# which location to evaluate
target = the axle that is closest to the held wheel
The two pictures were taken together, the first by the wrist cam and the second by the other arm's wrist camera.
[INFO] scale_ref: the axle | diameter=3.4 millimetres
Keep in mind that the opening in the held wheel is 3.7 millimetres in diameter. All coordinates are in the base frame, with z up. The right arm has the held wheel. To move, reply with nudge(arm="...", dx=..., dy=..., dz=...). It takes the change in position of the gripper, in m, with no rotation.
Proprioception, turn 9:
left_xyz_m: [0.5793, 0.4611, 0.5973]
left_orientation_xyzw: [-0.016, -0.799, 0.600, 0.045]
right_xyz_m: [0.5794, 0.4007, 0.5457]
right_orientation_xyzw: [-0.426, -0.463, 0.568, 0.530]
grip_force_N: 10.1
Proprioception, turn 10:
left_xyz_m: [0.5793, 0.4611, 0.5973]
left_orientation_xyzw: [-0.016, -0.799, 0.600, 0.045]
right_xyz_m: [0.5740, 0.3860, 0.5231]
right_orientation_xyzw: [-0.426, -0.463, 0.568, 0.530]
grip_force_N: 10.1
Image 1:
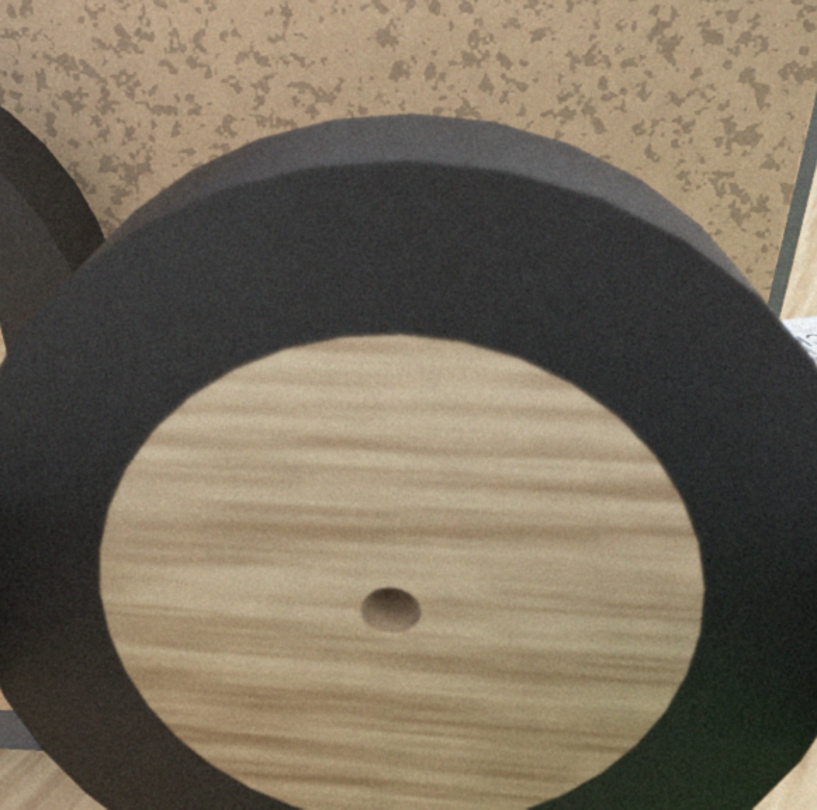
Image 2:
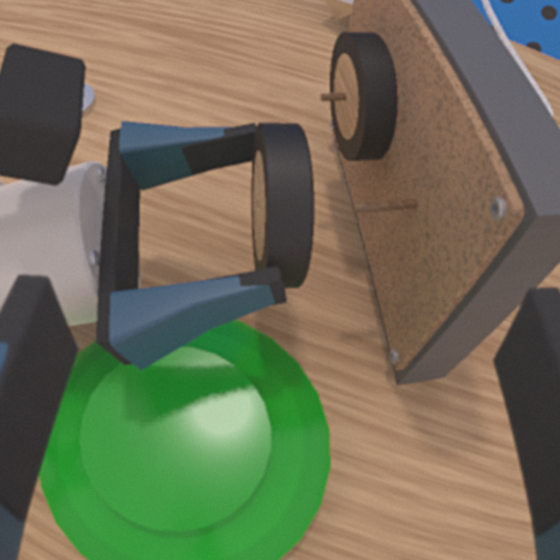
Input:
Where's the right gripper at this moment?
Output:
[0.5740, 0.3860, 0.5231]
